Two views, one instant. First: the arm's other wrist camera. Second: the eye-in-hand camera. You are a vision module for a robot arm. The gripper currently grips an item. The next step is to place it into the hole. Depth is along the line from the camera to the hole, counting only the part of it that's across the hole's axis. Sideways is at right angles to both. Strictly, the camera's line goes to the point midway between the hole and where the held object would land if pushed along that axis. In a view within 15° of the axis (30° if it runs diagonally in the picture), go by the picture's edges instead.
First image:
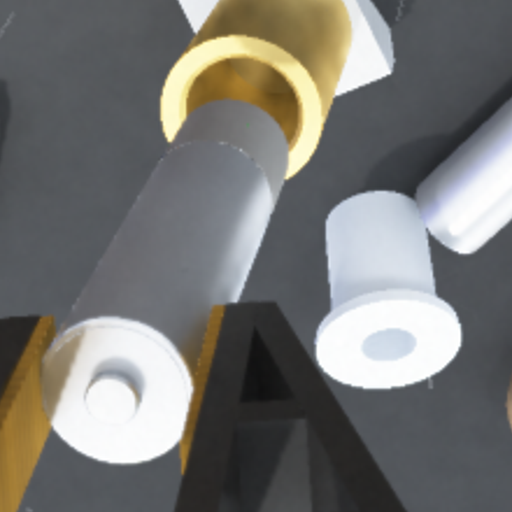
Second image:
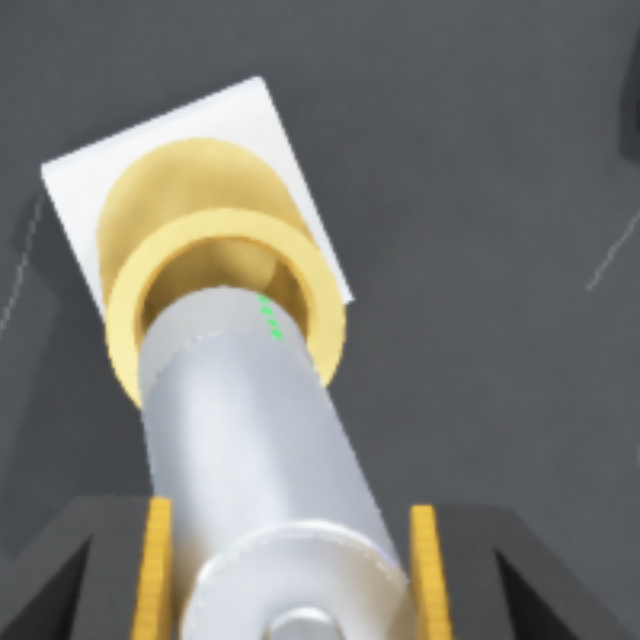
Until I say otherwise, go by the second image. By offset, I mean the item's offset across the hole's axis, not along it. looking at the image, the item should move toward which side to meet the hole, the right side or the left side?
the right side

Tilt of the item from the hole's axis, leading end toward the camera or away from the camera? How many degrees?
0 deg
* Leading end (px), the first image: [232, 153]
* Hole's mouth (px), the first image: [241, 113]
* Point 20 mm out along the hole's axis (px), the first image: [206, 182]
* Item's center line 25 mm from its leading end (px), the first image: [182, 254]
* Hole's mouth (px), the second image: [225, 325]
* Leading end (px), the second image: [223, 370]
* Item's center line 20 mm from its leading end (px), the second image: [248, 457]
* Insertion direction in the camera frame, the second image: [-0.03, -0.10, 0.99]
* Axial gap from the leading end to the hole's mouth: 0.0122 m
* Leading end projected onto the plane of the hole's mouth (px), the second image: [210, 326]
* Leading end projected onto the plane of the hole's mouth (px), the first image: [251, 113]

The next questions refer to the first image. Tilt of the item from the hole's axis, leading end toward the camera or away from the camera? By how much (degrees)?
0 deg
